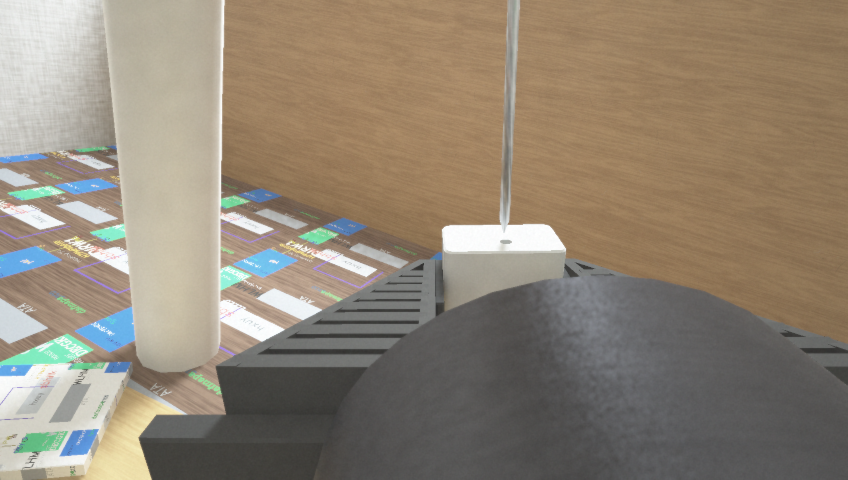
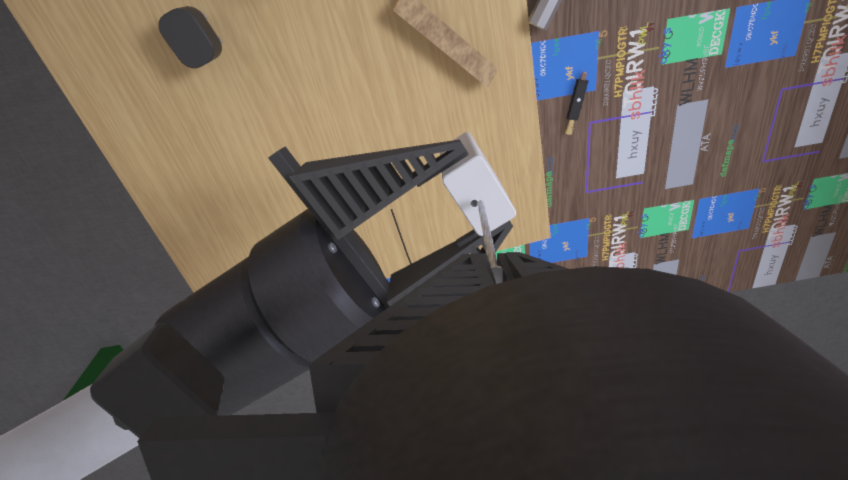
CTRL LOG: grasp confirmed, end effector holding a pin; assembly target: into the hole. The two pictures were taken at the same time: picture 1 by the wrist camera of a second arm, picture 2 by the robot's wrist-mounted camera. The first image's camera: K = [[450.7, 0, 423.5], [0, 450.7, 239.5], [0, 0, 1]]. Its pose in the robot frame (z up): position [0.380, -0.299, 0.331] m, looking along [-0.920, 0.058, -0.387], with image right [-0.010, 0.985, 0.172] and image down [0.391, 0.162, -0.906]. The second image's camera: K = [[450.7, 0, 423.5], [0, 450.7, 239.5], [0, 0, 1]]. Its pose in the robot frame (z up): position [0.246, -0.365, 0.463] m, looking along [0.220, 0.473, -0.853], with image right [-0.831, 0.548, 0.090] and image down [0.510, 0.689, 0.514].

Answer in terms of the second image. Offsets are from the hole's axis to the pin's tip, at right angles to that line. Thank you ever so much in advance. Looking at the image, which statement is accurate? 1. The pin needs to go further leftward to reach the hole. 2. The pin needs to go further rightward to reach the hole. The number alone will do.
1
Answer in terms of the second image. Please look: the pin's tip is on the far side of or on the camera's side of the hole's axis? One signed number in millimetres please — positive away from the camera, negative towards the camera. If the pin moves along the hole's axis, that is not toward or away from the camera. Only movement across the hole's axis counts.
-0.9
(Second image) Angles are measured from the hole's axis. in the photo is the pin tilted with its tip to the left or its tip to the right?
right
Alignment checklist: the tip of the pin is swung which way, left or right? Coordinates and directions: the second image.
right
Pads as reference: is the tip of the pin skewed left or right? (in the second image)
Right
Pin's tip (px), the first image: (503, 232)
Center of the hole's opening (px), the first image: (506, 241)
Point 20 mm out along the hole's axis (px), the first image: (510, 172)
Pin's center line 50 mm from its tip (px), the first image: (512, 42)
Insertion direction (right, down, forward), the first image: [0.02, 0.92, 0.39]
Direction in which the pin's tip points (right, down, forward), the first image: [0.04, 0.91, 0.42]
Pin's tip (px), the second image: (480, 200)
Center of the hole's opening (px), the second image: (474, 203)
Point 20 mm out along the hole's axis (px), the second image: (478, 218)
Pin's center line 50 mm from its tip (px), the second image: (489, 244)
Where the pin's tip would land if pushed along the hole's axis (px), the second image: (479, 199)
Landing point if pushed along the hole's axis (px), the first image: (503, 237)
